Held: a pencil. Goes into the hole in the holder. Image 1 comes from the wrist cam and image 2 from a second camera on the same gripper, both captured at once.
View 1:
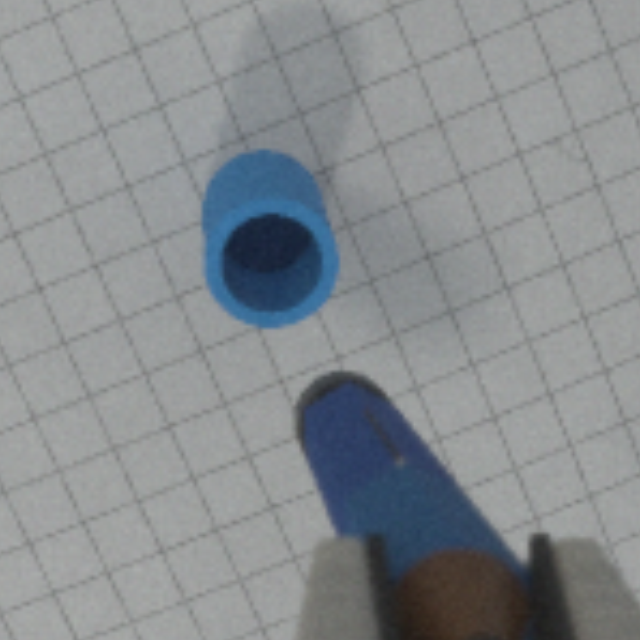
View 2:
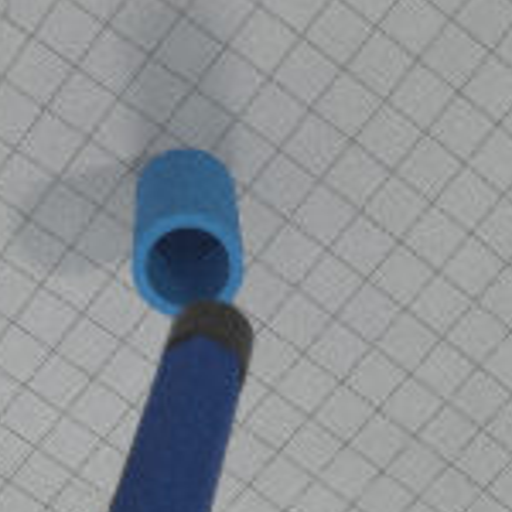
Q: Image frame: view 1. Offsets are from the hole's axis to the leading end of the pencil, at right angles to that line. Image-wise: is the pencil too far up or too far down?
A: Too far down
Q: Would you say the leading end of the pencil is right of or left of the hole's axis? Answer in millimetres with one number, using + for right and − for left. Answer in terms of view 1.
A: 5.6
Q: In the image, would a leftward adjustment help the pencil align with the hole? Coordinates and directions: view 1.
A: Yes
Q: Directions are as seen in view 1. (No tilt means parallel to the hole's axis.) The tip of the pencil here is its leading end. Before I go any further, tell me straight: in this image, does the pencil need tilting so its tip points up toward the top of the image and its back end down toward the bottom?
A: Yes
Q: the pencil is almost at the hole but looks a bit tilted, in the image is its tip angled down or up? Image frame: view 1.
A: its tip is angled down.
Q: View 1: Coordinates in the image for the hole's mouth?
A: [271, 263]
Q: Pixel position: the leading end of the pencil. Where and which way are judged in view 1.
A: [342, 418]
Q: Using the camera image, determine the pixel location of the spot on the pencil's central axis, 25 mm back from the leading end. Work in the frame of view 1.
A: [364, 457]
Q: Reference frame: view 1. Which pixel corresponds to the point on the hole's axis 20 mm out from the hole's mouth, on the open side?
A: [278, 305]
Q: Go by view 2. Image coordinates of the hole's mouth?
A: [188, 267]
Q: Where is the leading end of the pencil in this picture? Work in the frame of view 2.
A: [213, 333]
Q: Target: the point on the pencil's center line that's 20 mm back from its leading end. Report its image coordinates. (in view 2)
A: [187, 420]
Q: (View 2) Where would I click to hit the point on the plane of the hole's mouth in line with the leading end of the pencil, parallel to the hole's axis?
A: [206, 214]
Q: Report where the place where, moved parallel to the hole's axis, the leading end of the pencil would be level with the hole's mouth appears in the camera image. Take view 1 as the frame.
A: [317, 312]
